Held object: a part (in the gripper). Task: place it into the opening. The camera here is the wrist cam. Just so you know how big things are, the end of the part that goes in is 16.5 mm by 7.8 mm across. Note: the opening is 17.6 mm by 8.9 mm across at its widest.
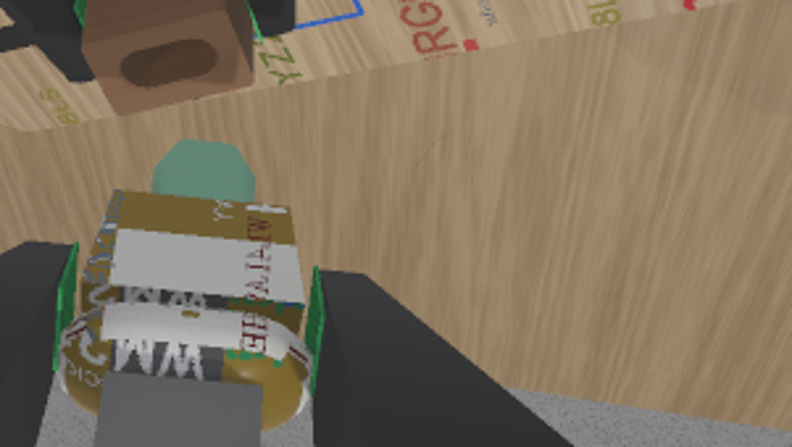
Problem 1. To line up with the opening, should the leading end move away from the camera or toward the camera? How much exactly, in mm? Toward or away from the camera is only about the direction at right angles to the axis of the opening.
0.7 mm away
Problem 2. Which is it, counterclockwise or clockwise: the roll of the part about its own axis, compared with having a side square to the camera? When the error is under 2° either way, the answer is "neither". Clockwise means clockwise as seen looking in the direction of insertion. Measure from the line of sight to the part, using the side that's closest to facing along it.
neither
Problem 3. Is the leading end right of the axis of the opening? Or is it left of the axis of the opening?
right
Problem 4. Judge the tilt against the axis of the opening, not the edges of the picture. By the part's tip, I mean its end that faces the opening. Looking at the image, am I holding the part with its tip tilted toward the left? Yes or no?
No
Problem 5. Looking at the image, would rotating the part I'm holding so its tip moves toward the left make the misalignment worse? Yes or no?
No
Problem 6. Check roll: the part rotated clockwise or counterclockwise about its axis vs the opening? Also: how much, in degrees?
23° clockwise
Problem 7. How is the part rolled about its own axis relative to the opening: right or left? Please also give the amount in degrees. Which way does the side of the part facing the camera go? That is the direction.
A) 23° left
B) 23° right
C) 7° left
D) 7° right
B
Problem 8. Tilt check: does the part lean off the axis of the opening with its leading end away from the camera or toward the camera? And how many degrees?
2° toward
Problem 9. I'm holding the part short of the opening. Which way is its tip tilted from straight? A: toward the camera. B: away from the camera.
A
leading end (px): [207, 151]
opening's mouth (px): [168, 65]
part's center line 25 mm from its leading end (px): [194, 273]
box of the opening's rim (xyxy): [121, 41, 216, 89]
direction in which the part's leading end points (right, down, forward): [0.06, -0.73, 0.68]
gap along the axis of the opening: 21.8 mm
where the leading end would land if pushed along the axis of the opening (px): [208, 64]
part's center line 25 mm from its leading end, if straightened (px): [204, 271]
